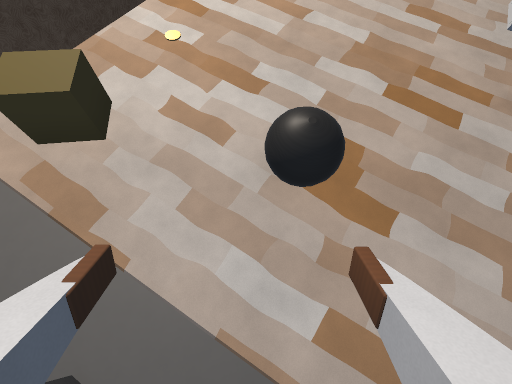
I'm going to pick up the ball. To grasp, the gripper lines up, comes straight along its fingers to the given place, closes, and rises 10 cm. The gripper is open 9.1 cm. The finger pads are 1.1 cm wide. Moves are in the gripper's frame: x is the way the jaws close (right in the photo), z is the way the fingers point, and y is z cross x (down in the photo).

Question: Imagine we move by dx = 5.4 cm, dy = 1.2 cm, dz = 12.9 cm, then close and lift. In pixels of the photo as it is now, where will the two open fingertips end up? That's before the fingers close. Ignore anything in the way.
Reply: (252, 176) and (358, 178)

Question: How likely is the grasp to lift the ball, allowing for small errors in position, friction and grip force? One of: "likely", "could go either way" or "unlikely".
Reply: unlikely

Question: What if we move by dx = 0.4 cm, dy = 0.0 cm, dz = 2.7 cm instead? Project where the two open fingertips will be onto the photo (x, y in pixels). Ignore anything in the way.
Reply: (148, 224) and (338, 226)

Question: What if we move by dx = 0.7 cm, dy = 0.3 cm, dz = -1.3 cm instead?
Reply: (118, 288) and (380, 289)

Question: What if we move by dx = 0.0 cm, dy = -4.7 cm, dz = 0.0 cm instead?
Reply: (87, 134) and (374, 140)

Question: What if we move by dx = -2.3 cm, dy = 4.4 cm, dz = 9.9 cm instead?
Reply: (153, 226) and (269, 227)

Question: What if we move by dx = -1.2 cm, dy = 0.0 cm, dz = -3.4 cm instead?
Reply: (7, 339) and (350, 339)
